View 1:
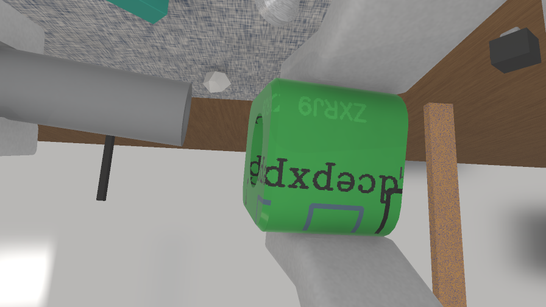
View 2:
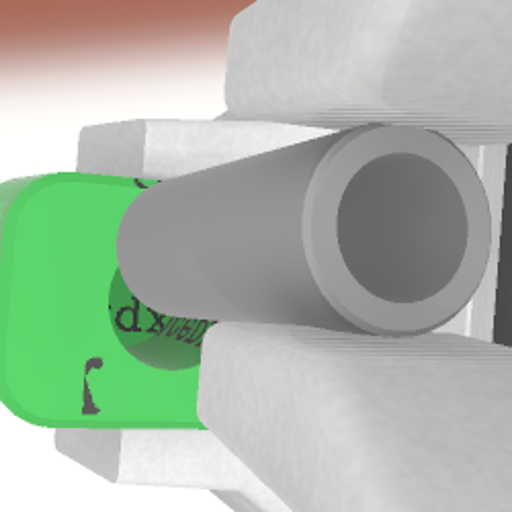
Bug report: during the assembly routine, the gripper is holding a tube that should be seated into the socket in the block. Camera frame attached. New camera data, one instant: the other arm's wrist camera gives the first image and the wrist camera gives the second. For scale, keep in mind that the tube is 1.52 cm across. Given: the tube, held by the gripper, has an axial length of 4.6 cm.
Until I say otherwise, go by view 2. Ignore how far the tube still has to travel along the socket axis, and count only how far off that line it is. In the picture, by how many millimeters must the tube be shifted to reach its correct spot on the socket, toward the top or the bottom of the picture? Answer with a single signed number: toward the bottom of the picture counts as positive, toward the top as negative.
+6.3 mm
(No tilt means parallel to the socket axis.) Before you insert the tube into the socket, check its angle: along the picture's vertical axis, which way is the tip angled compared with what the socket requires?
Down
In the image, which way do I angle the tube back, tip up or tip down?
Tip up
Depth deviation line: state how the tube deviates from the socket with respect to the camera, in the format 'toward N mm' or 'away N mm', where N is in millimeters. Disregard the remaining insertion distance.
toward 6.2 mm
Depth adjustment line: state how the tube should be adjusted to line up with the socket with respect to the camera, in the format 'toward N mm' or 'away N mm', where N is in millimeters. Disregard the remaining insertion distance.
away 6.2 mm
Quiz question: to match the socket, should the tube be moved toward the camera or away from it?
Away from it
